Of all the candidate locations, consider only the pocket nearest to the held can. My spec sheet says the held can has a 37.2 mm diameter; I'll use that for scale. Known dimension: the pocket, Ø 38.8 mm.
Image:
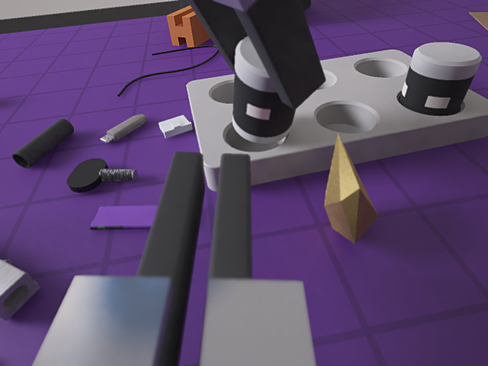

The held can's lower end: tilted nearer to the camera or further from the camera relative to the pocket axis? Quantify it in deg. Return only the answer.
15° further
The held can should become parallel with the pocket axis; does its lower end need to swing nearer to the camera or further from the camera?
Nearer
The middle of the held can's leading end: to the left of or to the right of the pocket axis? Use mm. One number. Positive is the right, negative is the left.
4.0
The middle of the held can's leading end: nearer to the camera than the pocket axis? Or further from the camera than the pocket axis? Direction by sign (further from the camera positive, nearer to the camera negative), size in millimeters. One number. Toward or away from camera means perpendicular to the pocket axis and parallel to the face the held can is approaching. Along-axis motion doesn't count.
2.6
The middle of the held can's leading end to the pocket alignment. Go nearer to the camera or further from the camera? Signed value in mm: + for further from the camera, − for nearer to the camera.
-2.6
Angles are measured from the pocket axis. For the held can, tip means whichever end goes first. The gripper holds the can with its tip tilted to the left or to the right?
The tip is tilted to the left.
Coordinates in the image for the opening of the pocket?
(255, 132)
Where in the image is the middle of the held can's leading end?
(261, 123)
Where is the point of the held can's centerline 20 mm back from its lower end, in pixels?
(265, 98)
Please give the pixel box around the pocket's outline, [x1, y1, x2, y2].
[225, 116, 286, 150]
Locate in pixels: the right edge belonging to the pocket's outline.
(286, 130)
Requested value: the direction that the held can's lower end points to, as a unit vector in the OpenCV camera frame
[-0.06, 0.54, 0.84]
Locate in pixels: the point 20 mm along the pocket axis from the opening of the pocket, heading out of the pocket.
(254, 103)
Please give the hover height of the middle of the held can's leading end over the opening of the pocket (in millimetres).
4.8
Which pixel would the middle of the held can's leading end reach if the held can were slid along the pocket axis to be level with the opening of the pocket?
(261, 129)
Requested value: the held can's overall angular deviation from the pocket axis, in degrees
16
